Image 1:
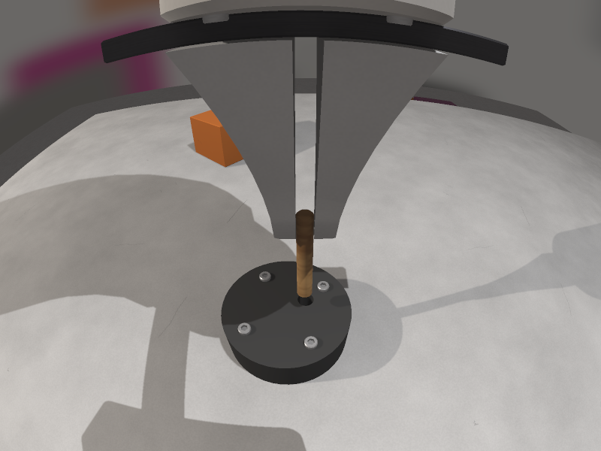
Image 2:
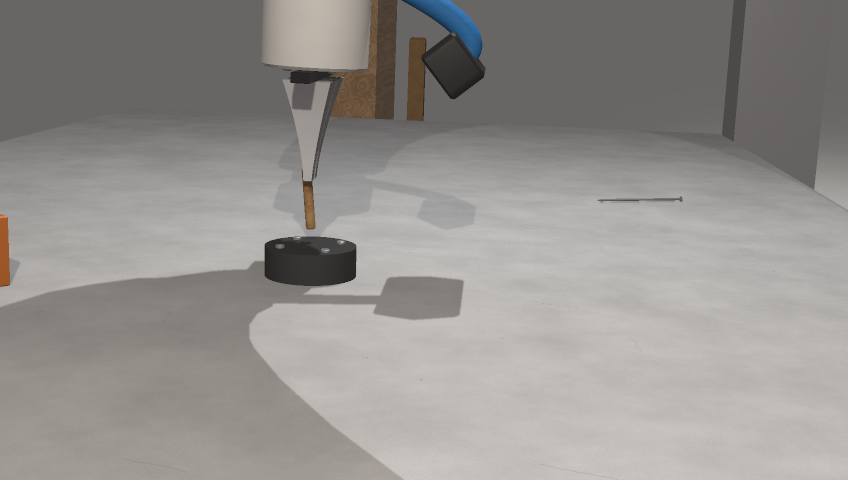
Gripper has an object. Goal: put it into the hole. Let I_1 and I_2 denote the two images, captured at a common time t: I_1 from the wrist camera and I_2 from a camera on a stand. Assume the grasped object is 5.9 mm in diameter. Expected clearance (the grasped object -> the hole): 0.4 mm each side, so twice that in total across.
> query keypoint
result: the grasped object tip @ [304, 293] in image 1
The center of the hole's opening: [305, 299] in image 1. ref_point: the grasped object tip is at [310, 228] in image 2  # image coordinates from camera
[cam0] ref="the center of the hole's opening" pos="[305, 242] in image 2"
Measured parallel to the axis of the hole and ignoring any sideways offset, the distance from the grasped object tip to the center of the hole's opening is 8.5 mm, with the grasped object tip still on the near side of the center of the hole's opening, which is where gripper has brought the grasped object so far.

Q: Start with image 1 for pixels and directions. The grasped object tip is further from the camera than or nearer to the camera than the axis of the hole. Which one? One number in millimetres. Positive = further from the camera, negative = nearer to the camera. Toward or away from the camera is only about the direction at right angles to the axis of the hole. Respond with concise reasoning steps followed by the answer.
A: Image 1: tip at [304, 293], hole at [305, 299]
Image 2: tip at [310, 228], hole at [305, 242]
Let g be the gap along the axis, d the offset away from image 1's camera, and s the offset to the right in image 1
s ≈ -0.5 mm
In image 1 it looks 2.4 mm out along the axis: 0.59 g + 0.8 d = 2.4
In image 2 it looks 8.1 mm out along the axis: 0.98 g + 0.04 d + 0.2 s = 8.1
Solving: g = 8.5 mm, d = -3.3 mm
Answer: -3.3
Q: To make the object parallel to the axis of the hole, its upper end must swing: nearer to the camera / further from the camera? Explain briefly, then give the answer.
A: If it were straight, the object would be seen about 38° from end-on
It's seen about 43° from end-on
Its upper end leans 43 - 38 = 5° further from the camera, so its tip points nearer to the camera
Answer: Nearer
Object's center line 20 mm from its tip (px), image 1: [304, 254]
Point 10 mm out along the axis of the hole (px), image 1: [306, 284]
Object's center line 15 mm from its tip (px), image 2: [309, 204]
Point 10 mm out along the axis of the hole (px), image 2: [305, 225]
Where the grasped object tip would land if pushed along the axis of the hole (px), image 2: [310, 242]
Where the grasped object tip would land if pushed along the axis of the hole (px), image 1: [304, 305]
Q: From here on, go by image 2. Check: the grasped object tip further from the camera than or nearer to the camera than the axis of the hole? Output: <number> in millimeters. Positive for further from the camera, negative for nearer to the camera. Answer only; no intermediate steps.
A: -1.1
